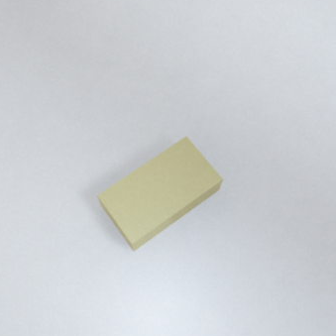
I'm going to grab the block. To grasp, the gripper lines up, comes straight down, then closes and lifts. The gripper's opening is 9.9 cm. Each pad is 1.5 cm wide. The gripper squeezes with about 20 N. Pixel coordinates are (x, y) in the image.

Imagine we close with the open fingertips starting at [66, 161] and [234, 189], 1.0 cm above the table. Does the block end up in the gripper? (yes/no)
yes
